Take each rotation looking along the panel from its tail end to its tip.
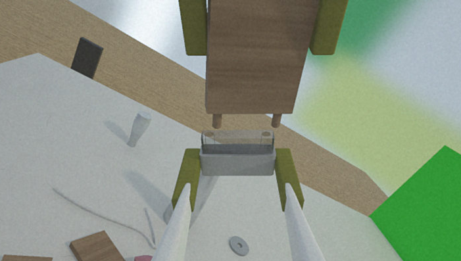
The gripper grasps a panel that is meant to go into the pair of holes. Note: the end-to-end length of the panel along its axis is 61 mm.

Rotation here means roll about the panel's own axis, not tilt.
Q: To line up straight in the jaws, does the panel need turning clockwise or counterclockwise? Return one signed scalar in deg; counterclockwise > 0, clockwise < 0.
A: -12
